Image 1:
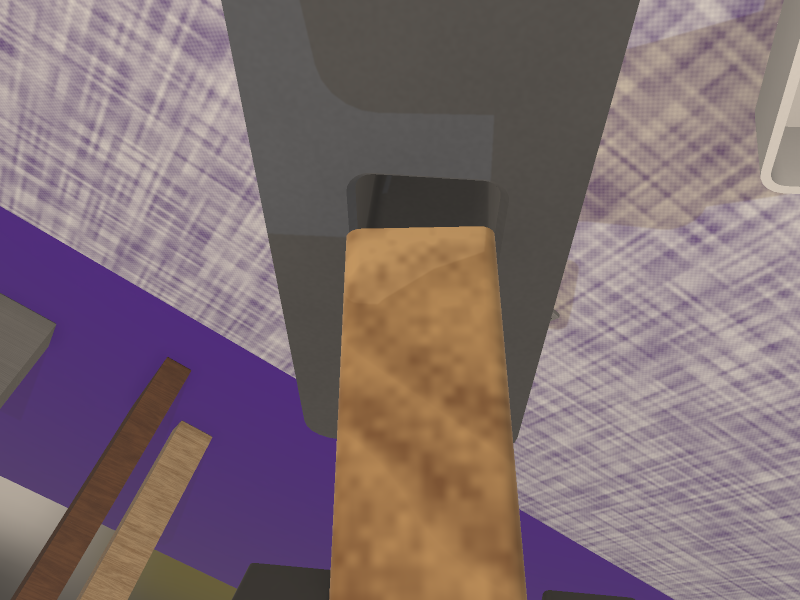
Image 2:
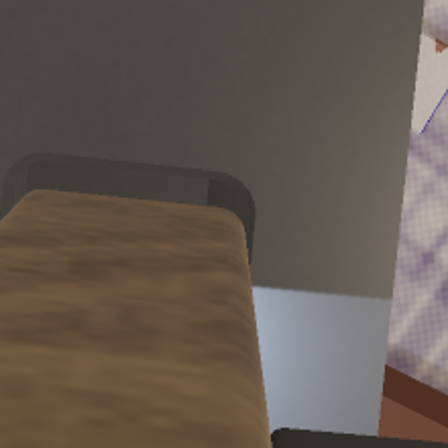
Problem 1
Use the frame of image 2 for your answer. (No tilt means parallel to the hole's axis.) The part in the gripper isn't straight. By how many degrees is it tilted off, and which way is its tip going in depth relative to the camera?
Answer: 10°, tip away from the camera
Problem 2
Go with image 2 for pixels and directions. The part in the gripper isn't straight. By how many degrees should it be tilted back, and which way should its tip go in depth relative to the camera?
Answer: 10°, tip toward the camera
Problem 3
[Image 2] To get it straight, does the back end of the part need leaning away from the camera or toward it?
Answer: Away from the camera
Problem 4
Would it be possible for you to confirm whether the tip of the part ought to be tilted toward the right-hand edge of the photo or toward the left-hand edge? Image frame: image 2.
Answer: It ought to be tilted toward the left-hand edge.
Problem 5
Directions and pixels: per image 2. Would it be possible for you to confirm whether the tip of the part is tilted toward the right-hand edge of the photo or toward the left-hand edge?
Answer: It is tilted toward the right-hand edge.
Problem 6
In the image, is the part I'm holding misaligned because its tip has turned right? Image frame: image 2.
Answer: Yes
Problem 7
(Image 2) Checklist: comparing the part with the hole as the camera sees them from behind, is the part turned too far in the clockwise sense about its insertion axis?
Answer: No
